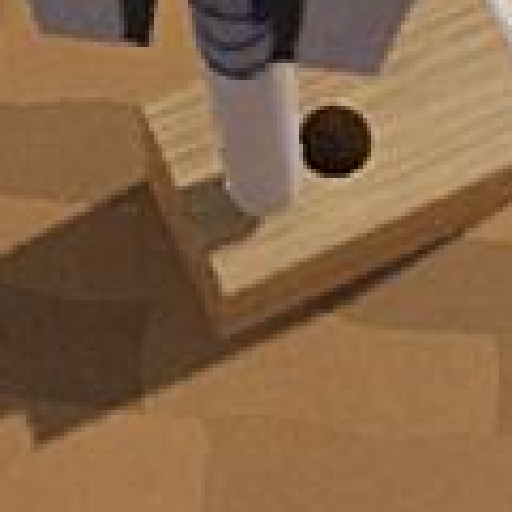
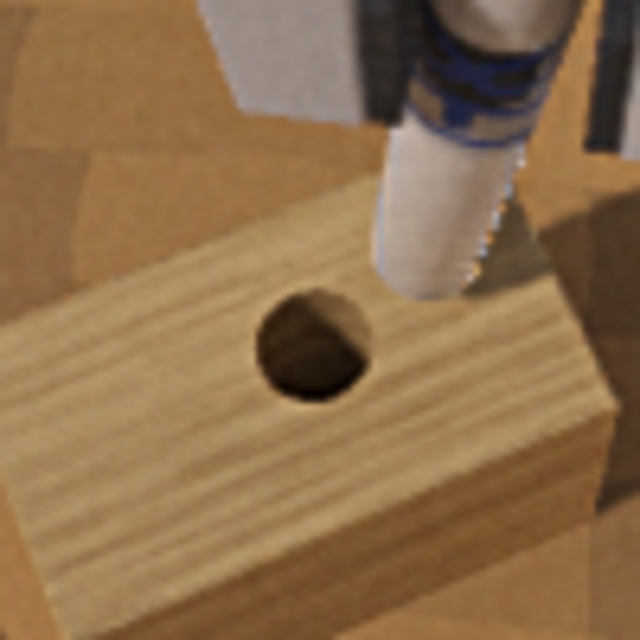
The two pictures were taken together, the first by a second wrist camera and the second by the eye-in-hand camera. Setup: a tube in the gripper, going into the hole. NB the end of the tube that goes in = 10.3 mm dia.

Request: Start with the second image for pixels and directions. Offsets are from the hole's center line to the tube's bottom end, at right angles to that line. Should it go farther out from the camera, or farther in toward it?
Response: Farther in toward the camera, 6.0 mm.

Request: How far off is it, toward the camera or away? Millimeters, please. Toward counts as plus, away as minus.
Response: -6.0 mm
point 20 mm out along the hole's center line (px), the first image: [346, 103]
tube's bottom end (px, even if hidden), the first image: [264, 181]

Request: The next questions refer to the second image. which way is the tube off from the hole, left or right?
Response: right
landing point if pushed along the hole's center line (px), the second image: [427, 270]

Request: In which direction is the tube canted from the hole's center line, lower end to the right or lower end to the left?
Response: left

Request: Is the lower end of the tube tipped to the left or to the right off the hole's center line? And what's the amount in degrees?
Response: left, 4°
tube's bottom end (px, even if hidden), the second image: [426, 248]
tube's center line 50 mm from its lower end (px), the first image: [243, 31]
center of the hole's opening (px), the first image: [334, 141]
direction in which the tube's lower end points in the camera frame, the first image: [0.00, 0.41, 0.91]
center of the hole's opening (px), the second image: [314, 345]
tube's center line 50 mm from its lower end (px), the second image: [474, 85]
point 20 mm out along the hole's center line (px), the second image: [301, 274]
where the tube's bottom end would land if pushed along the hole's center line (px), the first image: [262, 191]

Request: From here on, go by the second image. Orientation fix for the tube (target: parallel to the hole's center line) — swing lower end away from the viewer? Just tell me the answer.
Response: no

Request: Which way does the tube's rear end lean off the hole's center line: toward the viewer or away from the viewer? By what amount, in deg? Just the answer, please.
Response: toward, 7°
